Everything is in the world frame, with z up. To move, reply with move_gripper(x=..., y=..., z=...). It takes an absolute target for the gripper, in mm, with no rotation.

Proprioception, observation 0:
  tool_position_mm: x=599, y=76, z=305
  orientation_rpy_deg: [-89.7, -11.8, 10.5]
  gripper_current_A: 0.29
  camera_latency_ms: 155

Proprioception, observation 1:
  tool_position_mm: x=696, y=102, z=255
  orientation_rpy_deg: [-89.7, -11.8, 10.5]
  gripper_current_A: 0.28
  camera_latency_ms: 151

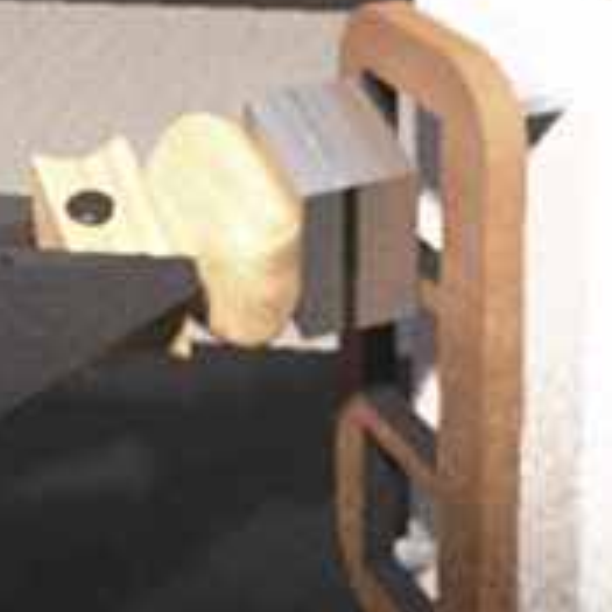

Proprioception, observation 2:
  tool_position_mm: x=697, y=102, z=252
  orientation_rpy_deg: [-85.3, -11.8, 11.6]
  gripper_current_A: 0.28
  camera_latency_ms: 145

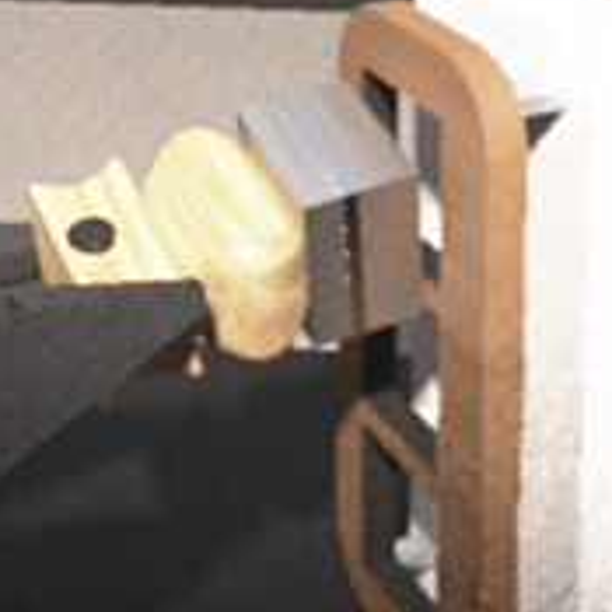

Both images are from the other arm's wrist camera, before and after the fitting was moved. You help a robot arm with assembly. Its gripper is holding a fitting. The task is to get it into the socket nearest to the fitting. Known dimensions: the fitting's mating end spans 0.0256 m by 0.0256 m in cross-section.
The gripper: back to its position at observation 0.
move_gripper(x=599, y=76, z=305)
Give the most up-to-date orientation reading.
[-85.3, -11.8, 11.6]
